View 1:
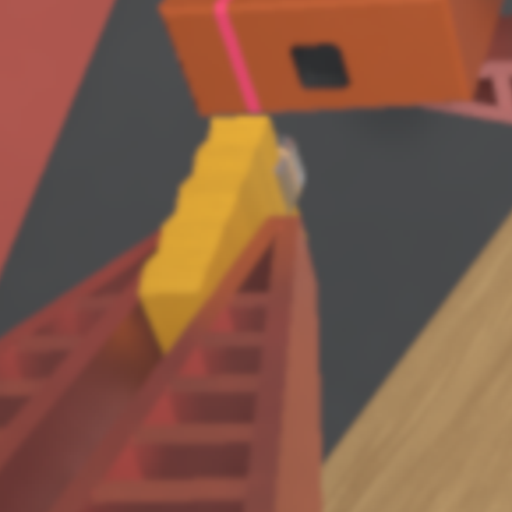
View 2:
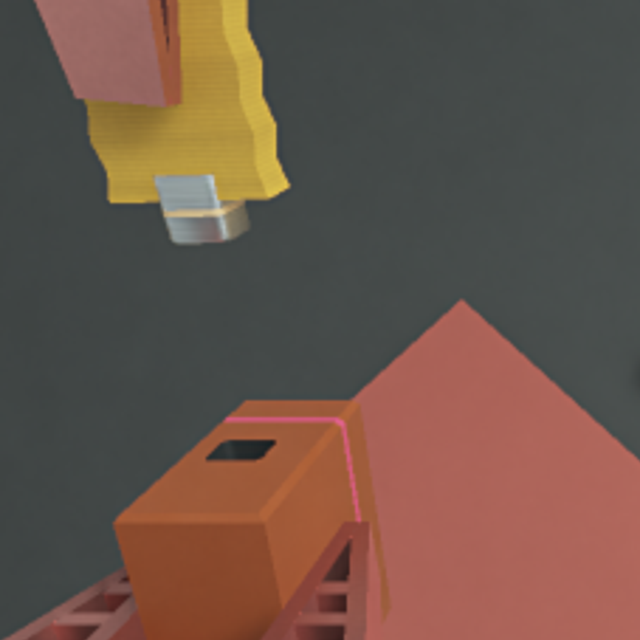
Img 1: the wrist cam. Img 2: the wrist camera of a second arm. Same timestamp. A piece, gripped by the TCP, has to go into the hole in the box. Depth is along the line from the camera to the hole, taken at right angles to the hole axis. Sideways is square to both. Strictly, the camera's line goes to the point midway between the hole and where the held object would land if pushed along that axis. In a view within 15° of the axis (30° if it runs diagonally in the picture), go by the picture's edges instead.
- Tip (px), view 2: (212, 235)
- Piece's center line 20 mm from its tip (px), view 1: (233, 254)
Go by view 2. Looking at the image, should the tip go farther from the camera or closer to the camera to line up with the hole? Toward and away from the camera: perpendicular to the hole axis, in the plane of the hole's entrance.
Farther
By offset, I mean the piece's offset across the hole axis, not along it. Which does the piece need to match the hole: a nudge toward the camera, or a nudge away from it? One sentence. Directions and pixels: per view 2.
It needs a nudge away from the camera.
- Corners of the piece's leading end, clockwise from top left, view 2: (167, 244), (196, 228), (254, 227), (229, 242)
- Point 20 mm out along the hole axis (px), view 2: (211, 311)
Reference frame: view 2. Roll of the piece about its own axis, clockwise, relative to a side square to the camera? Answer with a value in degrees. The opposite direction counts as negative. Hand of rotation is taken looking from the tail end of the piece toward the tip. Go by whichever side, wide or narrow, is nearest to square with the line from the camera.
27
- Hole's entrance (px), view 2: (241, 450)
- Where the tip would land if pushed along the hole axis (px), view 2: (257, 454)
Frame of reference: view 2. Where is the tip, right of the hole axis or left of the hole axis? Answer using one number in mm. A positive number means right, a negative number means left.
2
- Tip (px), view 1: (269, 159)
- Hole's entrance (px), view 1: (320, 67)
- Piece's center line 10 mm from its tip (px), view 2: (190, 152)
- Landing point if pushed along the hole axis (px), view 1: (326, 49)
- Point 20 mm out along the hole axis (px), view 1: (284, 137)
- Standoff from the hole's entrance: 30 mm
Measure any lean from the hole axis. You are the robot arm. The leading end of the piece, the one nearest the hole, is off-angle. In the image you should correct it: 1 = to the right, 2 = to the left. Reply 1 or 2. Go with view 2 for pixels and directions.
2
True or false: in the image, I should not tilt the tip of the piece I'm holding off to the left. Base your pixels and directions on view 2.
False
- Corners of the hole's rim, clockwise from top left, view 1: (286, 44), (339, 42), (352, 88), (301, 91)
